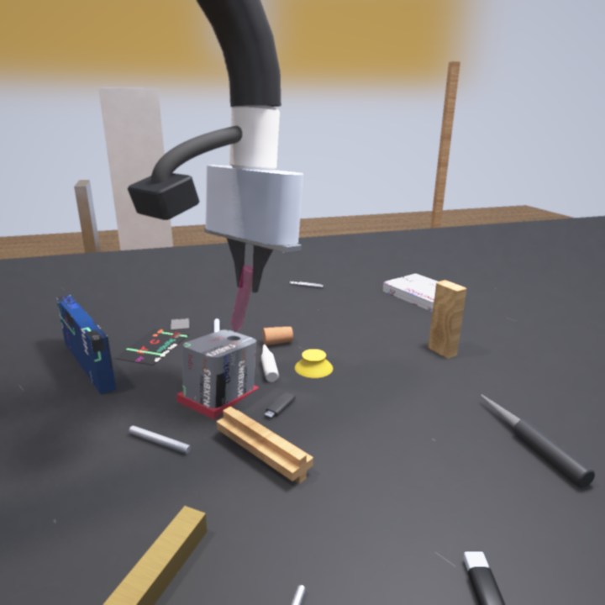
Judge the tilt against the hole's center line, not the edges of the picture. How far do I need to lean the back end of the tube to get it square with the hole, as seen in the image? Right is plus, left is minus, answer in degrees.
-8°
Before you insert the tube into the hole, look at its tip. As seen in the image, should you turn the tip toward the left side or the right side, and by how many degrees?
The right side, 8 degrees
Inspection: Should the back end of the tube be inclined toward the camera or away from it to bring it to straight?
The back end should be inclined 19° away from the camera.
